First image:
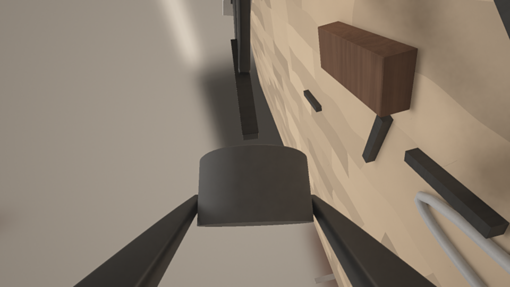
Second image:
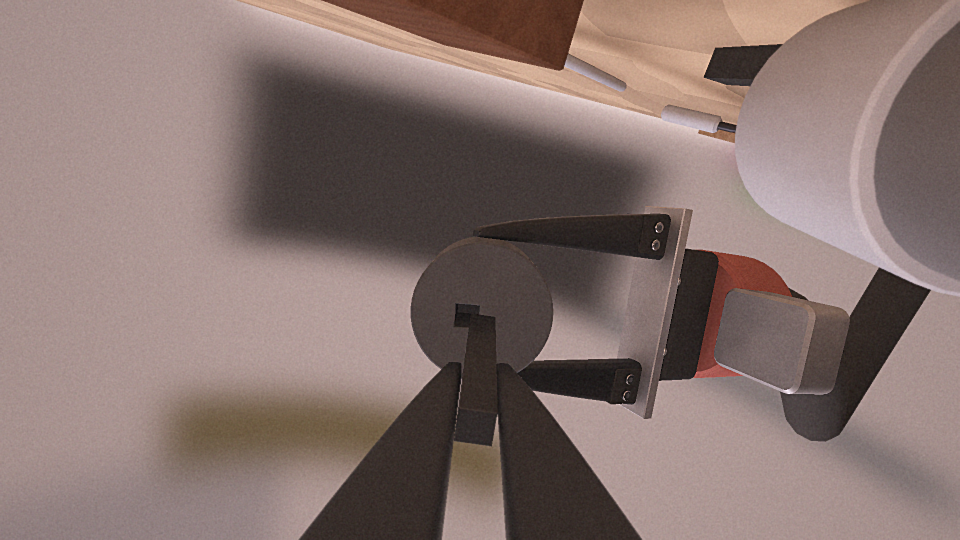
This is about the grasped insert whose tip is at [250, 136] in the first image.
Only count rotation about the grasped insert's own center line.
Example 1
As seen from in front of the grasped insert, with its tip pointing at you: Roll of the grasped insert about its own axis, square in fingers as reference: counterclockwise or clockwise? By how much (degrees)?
counterclockwise, 7°
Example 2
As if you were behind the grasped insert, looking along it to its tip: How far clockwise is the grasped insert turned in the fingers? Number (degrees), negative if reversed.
7
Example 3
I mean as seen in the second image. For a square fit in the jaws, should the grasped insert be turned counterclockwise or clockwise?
counterclockwise
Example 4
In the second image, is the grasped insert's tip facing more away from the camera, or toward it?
away
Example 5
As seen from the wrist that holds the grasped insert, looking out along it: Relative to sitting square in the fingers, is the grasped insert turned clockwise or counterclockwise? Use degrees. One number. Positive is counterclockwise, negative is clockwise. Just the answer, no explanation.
-7
